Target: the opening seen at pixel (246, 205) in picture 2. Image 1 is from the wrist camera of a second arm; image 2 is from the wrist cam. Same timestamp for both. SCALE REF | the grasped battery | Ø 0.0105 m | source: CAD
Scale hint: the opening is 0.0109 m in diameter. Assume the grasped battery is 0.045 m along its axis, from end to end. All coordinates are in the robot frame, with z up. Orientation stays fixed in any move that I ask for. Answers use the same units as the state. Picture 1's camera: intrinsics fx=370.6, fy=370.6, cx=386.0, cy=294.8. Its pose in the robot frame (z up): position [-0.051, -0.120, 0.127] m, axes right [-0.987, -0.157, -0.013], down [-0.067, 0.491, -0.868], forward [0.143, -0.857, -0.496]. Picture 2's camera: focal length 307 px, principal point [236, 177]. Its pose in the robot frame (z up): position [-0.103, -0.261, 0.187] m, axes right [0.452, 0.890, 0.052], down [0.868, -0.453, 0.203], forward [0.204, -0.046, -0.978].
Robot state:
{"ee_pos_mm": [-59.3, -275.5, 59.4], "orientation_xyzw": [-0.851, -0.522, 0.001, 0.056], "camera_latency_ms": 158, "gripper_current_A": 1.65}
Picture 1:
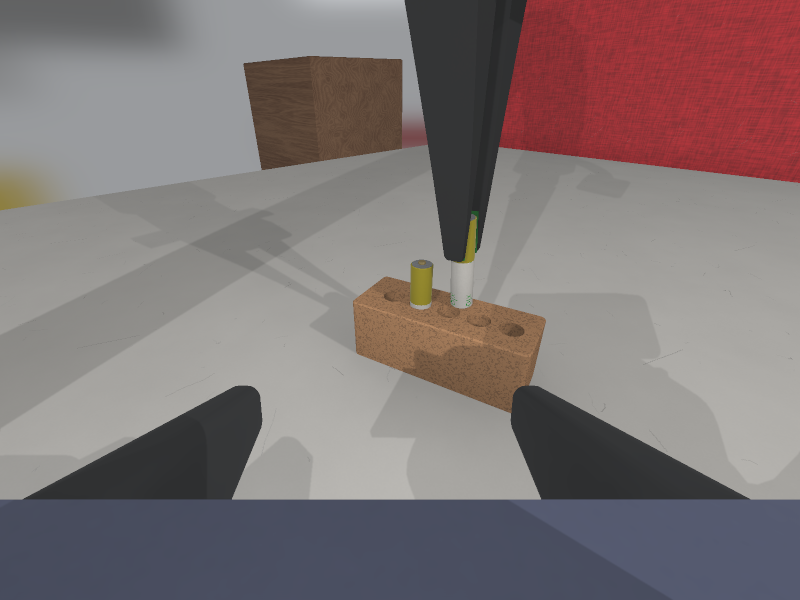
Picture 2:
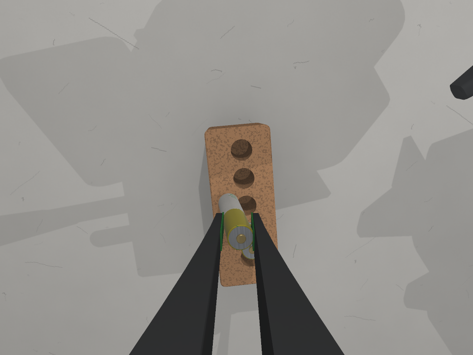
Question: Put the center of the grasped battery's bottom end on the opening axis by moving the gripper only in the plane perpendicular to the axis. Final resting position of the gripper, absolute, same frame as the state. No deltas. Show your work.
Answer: Now at [-59.3, -275.5, 59.4]
Move by [6.0, 7.4, 0.0]
x: -59.3 + 6.0 = -53.3
y: -275.5 + 7.4 = -268.1
z: 59.4 + 0.0 = 59.4
=> [-53.3, -268.1, 59.4]
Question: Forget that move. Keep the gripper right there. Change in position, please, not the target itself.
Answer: [0.0, 0.0, 0.0]
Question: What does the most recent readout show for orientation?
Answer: [-0.851, -0.522, 0.001, 0.056]
